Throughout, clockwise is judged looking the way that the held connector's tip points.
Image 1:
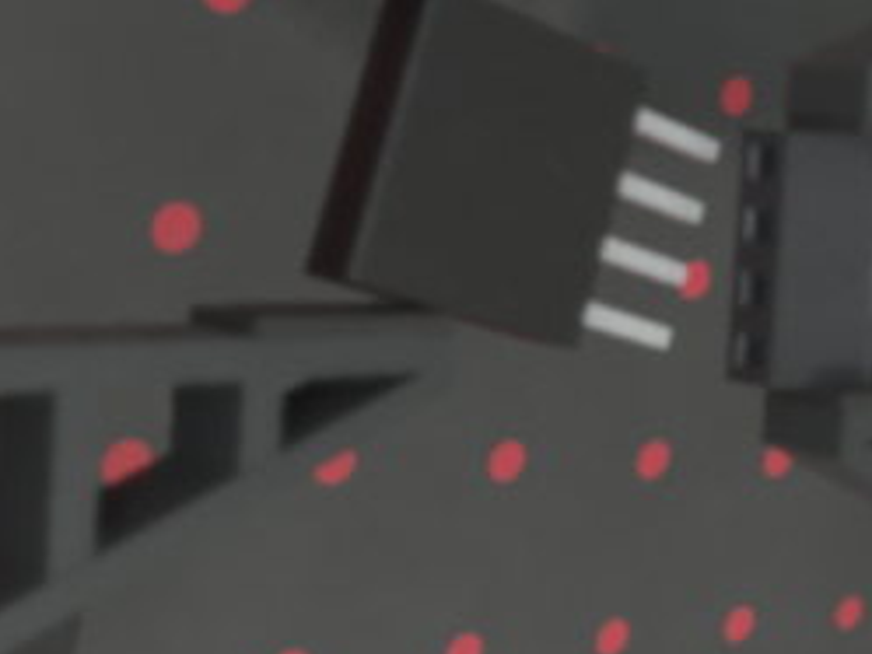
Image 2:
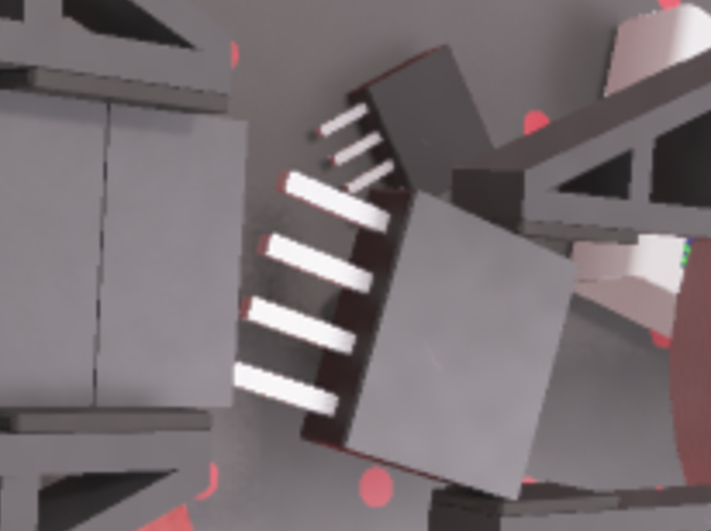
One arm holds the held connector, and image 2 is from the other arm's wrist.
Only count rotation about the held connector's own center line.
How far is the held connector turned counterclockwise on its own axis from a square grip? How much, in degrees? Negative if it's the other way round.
0
